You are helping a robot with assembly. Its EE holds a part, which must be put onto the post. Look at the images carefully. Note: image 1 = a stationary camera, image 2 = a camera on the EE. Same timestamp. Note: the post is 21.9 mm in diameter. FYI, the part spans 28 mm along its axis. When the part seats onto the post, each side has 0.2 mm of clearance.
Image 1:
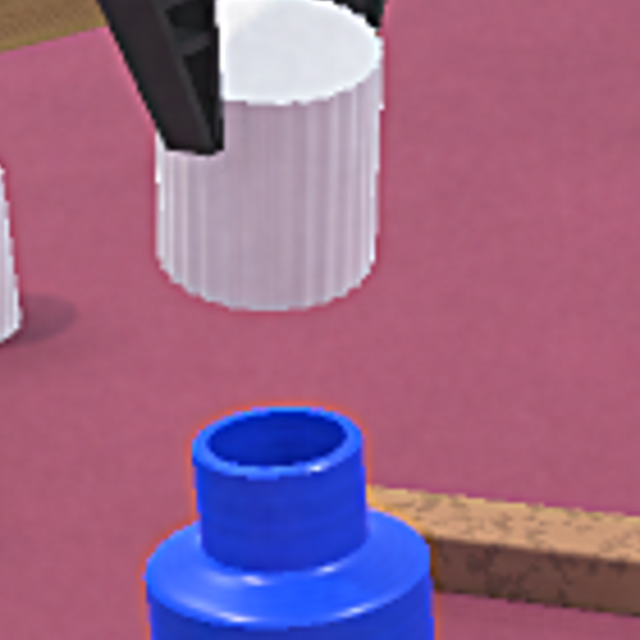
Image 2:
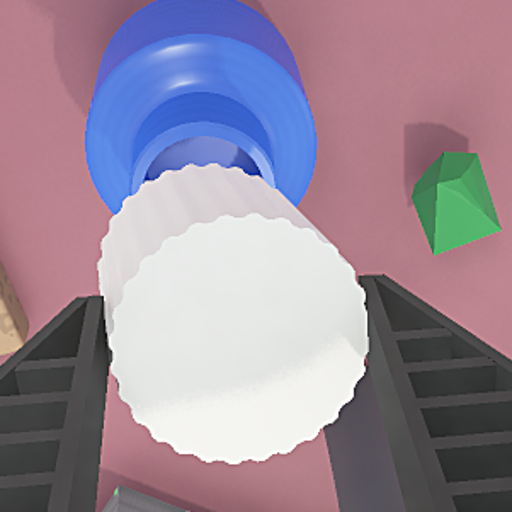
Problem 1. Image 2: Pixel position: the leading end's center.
(206, 269)

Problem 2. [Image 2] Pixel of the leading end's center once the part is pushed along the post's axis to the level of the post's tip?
(203, 188)

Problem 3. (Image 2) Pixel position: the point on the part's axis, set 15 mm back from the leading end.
(224, 305)

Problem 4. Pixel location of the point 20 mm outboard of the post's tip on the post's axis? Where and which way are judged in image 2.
(206, 256)

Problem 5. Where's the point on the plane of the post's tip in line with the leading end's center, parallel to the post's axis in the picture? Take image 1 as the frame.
(282, 440)

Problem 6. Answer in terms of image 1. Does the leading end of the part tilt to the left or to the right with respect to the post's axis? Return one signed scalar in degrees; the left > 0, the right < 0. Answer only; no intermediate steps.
+4.4

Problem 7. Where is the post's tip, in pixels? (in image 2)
(204, 194)

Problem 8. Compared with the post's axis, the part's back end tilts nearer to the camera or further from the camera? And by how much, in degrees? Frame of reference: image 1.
nearer, 13.2°

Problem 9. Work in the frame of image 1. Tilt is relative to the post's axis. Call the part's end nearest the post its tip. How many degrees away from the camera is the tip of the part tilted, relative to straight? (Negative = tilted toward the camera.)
13.2°

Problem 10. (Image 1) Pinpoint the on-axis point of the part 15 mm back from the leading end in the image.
(267, 143)

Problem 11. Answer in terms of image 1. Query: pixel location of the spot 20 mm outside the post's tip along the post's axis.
(264, 289)

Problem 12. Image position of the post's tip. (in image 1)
(276, 438)

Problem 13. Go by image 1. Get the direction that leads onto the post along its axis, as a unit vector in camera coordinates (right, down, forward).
[0.05, 0.86, 0.51]

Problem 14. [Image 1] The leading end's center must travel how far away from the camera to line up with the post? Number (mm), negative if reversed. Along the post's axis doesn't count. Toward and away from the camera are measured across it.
+0.5

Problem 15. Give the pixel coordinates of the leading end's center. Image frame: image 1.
(266, 251)

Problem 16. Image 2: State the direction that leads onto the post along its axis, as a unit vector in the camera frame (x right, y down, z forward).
[-0.11, -0.53, 0.84]

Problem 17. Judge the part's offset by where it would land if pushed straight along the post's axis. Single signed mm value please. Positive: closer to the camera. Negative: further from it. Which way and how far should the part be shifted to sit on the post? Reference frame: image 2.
-0.9

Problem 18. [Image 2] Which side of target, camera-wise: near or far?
Near.
